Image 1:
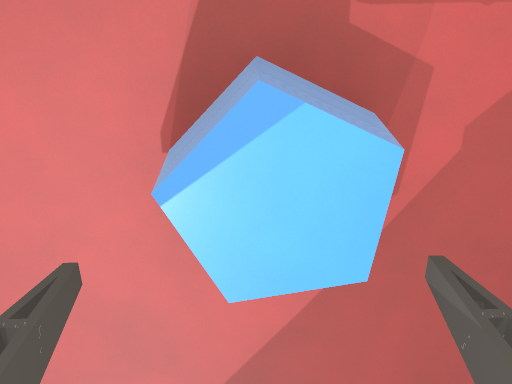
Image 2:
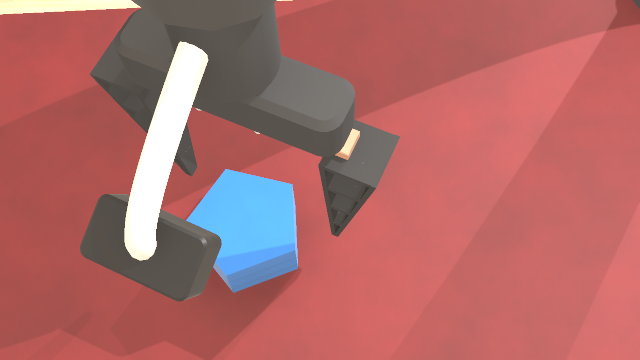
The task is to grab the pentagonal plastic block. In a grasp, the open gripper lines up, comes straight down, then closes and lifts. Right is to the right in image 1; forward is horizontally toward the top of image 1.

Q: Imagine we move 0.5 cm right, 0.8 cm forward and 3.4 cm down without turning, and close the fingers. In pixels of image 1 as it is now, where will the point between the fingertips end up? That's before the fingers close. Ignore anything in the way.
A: [266, 196]

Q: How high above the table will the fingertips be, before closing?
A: 2.0 cm

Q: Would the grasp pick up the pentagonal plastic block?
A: Yes

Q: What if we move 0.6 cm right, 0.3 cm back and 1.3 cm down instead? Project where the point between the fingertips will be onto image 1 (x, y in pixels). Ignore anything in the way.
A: [271, 252]

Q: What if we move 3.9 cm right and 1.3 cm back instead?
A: [379, 302]

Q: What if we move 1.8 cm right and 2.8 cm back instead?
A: [309, 341]

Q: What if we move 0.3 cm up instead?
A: [253, 275]
